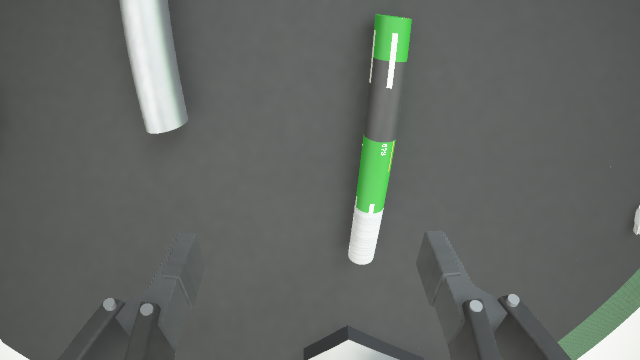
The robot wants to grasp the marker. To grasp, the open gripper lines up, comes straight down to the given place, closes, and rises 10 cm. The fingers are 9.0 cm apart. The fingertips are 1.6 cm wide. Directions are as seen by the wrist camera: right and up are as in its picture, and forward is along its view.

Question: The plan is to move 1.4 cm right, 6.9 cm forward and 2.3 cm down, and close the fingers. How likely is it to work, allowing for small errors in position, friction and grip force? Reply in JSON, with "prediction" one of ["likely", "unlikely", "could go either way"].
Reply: {"prediction": "unlikely"}

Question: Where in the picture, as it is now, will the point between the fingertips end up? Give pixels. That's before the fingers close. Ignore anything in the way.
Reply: (337, 263)

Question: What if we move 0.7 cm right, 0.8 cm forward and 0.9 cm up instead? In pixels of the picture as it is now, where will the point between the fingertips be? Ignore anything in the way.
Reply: (327, 227)

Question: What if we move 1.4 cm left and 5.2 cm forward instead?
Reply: (288, 231)

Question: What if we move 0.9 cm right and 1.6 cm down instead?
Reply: (333, 289)

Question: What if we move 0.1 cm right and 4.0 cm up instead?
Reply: (311, 151)

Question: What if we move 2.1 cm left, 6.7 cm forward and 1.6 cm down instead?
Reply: (279, 252)

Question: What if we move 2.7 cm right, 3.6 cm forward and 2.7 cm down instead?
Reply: (364, 286)

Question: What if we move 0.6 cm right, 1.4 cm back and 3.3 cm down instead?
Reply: (326, 342)
